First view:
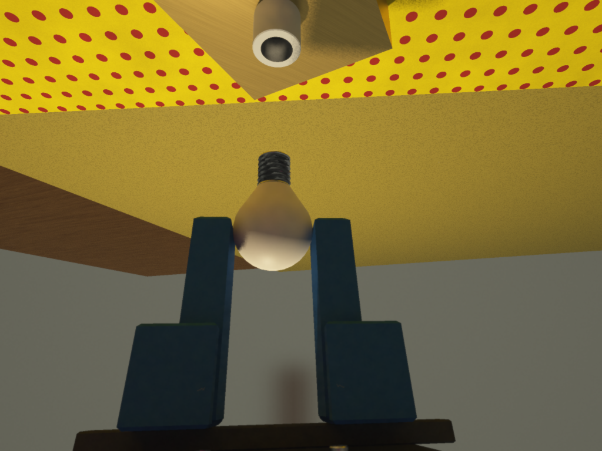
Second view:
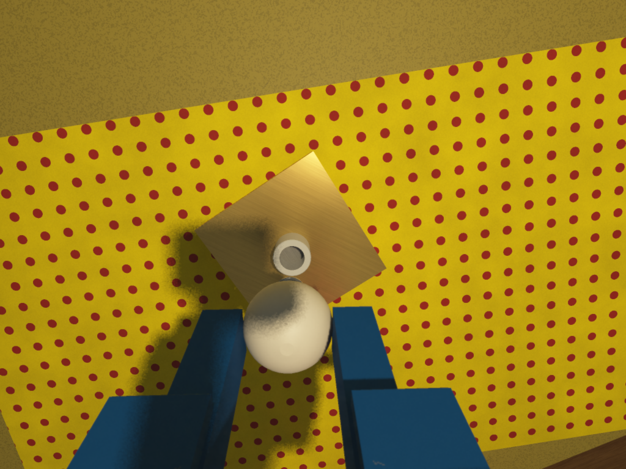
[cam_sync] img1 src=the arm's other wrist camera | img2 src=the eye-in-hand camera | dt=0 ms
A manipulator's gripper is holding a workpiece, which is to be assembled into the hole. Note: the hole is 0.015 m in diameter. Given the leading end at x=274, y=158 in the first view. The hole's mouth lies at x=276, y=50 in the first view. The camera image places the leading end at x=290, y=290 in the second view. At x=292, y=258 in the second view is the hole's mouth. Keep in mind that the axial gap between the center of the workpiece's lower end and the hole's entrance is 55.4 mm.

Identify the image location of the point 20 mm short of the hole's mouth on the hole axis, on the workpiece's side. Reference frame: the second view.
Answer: x=291, y=268
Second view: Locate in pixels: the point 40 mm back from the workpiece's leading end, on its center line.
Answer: x=287, y=336
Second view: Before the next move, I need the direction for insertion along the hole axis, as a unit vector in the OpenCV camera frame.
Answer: [-0.03, -0.23, 0.97]
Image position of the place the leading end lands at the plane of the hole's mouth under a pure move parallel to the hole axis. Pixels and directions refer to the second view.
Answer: x=292, y=255
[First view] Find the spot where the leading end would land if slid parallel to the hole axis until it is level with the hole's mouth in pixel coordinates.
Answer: x=276, y=52
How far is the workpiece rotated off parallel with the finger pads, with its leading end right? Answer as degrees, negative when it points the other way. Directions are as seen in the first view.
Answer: 0.6
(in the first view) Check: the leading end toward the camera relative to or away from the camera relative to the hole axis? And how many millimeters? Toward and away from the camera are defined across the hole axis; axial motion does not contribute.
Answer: Away, 1.7 mm
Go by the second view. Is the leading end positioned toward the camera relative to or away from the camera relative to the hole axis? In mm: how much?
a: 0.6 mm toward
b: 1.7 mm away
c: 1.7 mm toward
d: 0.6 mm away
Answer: c
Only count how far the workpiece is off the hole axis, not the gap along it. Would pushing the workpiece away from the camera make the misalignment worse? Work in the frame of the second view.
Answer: No
